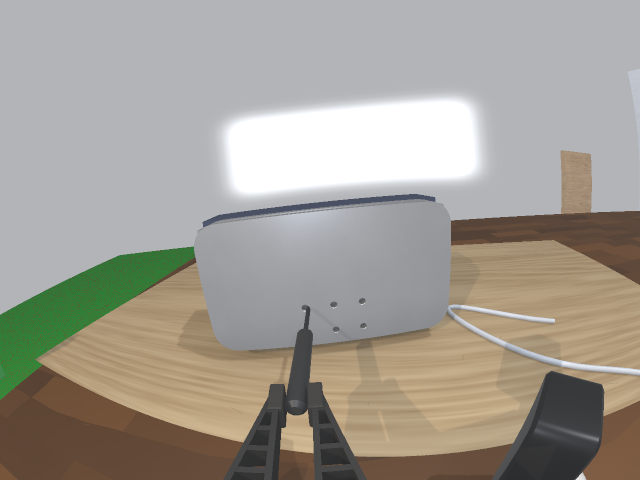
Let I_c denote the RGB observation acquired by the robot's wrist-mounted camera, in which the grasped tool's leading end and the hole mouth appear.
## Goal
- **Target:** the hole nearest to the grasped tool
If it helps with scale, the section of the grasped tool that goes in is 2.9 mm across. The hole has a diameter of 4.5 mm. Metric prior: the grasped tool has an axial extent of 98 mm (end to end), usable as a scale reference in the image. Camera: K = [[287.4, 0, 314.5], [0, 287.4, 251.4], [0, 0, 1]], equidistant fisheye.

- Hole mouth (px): (305, 308)
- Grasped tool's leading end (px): (308, 306)
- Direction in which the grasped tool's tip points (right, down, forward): [0.03, -0.25, 0.97]
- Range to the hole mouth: 20.1 cm
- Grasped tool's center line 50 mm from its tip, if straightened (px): (310, 345)
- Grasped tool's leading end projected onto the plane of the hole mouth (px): (308, 305)

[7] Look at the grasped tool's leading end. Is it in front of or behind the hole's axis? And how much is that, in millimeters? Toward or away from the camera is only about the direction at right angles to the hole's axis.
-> In front, 1.9 mm

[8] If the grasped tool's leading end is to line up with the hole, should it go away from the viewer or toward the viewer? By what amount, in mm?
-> Away, 1.9 mm

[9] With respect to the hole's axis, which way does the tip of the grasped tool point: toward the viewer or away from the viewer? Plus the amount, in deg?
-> 0 degrees

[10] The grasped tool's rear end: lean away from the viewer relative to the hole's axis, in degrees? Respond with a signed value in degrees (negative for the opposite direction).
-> 0

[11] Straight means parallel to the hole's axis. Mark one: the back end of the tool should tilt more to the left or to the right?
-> right

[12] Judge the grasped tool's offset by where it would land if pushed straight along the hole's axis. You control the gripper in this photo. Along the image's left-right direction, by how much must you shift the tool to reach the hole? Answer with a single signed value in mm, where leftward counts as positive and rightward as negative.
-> +2.5 mm
